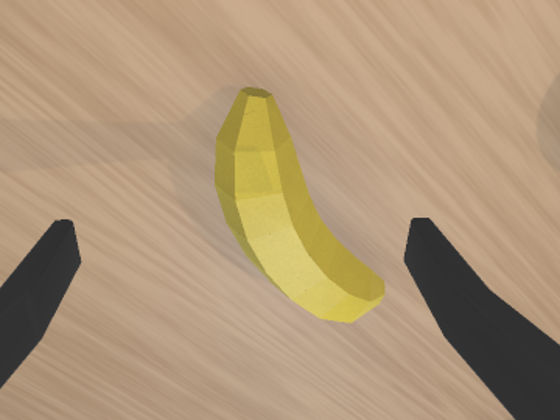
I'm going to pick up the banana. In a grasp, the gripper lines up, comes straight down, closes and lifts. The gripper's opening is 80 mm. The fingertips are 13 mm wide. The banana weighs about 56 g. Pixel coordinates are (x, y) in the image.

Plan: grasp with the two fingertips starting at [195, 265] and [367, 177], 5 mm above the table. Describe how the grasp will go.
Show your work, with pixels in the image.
Way in: clear.
The fingers overlap it by 24 mm from their tips.
Width at the pads: 32 mm
Once gripped, the pads press on it head-on.
Weight: about 56 g
Center of mass: [292, 231], 4 mm horizontally from the middle of where it's gripped
The pads can hold that.
Answer: It's held firmly, and lifts cleanly.
